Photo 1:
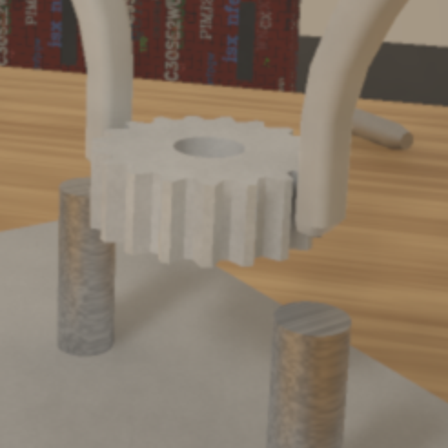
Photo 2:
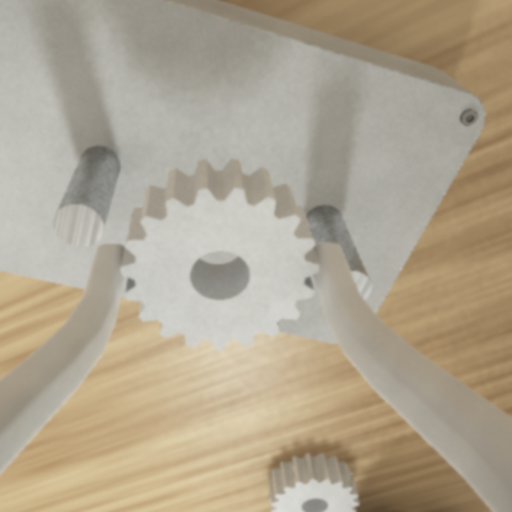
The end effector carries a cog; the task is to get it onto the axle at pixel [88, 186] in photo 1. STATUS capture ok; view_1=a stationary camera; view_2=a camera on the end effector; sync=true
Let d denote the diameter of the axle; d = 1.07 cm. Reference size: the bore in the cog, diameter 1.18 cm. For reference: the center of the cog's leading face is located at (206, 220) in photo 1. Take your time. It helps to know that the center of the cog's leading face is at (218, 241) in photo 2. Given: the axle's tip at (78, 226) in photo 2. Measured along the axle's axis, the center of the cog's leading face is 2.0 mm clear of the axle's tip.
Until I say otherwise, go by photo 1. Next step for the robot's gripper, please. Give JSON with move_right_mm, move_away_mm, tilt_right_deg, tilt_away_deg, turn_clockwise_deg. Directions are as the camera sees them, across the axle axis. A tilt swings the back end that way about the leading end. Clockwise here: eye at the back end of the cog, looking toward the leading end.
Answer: {"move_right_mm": -20.7, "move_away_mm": 21.6, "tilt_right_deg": 0, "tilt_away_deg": 0, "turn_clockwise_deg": 0}

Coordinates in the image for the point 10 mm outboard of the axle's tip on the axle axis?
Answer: (89, 134)

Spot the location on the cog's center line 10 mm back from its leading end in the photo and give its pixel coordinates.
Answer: (208, 163)

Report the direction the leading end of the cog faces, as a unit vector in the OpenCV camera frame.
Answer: [-0.04, 0.98, 0.20]

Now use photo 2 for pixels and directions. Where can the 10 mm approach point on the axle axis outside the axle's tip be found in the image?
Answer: (69, 251)

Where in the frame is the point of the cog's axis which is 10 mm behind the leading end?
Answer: (219, 268)

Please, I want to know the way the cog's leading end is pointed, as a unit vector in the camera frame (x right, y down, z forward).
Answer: [-0.01, -0.53, 0.85]

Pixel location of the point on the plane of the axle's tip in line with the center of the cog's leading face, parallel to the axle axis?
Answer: (217, 236)

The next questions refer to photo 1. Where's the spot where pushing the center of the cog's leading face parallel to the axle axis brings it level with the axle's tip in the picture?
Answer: (205, 232)

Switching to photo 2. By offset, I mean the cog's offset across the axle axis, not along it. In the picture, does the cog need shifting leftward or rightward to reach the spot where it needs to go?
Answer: It needs shifting leftward.

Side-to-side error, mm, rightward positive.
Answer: 29.8 mm
